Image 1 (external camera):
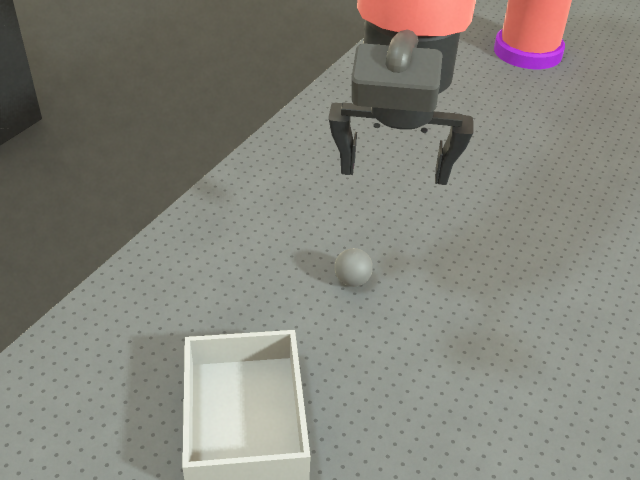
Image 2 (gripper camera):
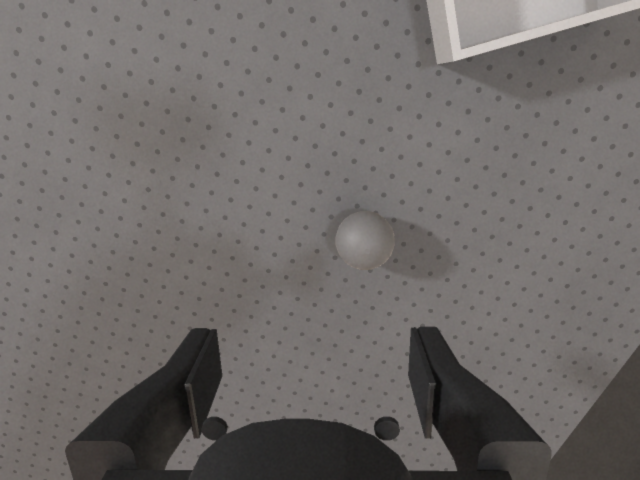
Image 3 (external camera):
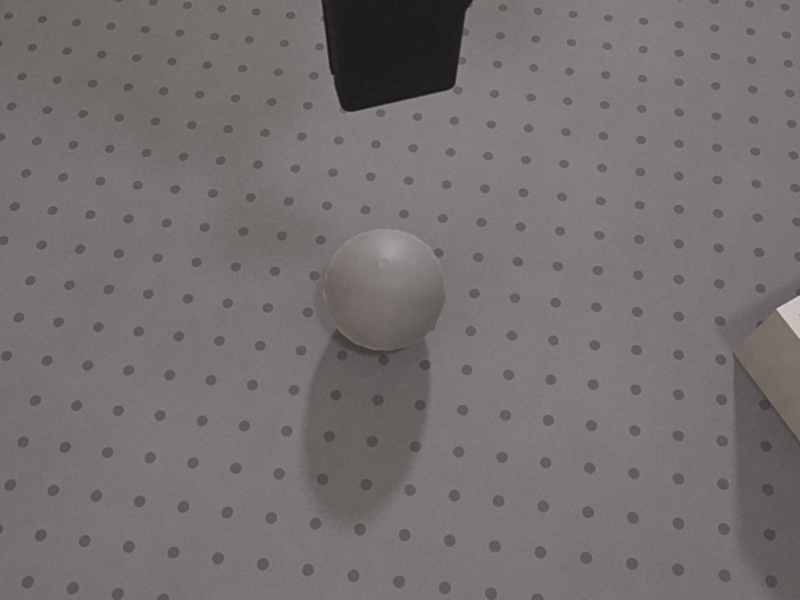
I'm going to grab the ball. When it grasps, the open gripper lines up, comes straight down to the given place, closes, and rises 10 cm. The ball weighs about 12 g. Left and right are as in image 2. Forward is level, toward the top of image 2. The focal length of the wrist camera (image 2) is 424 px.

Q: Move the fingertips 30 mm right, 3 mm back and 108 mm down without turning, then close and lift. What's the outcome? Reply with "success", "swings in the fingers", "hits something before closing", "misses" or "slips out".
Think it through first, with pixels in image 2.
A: Open fingertips: (316, 246) and (427, 244)
Their height above the table: 17 mm
Way in: clear.
The fingers overlap it by 16 mm from their tips.
Width at the pads: 33 mm
Once gripped, the pads press on it about 10° from head-on.
Weight: about 12 g
Center of mass: (364, 240), 3 mm horizontally from the middle of where it's gripped
The pads can hold that.
Answer: success

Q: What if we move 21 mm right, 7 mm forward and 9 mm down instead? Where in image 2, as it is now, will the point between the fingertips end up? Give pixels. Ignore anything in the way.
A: (374, 320)

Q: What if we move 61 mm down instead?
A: (318, 275)

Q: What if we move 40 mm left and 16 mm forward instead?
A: (192, 310)

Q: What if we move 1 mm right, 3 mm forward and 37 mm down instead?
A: (319, 293)
